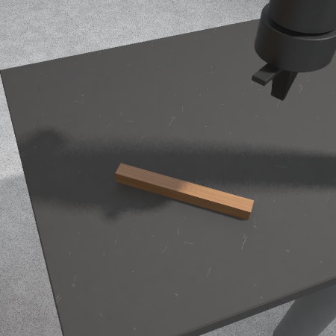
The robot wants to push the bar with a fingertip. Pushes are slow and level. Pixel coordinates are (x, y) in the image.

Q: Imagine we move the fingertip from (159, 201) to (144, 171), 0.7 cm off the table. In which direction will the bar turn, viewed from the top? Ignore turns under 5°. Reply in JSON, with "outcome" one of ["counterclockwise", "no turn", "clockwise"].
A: {"outcome": "clockwise"}
